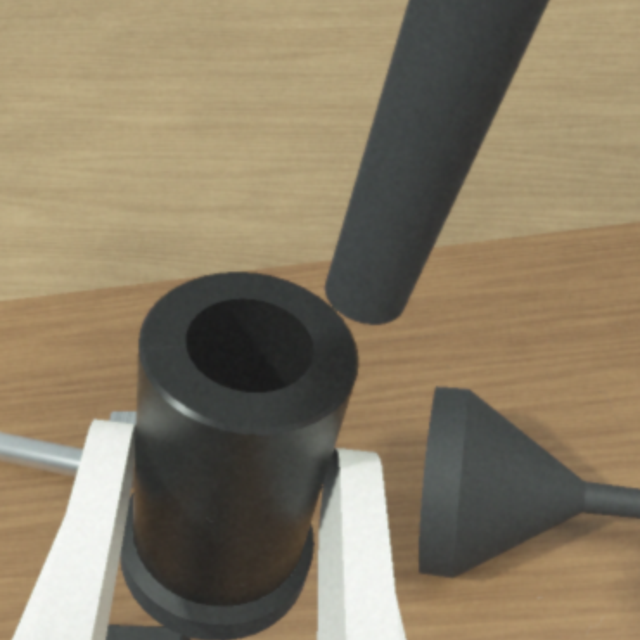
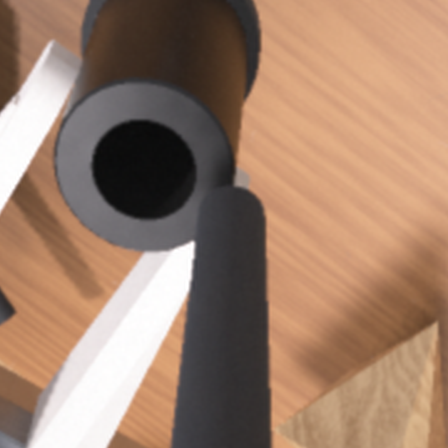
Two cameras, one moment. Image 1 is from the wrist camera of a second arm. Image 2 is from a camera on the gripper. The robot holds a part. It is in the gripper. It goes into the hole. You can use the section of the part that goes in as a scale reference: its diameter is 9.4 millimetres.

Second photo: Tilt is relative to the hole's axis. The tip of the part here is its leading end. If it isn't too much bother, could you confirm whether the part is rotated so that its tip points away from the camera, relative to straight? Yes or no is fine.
No
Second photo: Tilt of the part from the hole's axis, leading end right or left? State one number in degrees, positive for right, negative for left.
-2
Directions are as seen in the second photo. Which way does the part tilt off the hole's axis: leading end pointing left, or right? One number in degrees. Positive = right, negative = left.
-2
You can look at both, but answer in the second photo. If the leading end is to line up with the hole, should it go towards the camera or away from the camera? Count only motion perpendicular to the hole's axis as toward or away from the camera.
Towards
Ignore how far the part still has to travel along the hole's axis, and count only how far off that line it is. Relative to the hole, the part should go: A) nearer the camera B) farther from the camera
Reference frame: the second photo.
A
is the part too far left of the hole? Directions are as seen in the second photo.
no
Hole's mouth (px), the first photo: (249, 343)
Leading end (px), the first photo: (365, 294)
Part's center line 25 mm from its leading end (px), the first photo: (460, 41)
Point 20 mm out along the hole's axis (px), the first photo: (280, 161)
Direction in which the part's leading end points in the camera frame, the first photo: [-0.14, 0.64, 0.75]
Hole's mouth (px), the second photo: (144, 171)
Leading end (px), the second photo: (231, 216)
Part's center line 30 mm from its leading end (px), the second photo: (224, 387)
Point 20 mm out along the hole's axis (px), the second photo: (123, 264)
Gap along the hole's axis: 4.6 mm
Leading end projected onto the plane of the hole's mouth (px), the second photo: (233, 196)
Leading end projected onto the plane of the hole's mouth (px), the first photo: (354, 329)
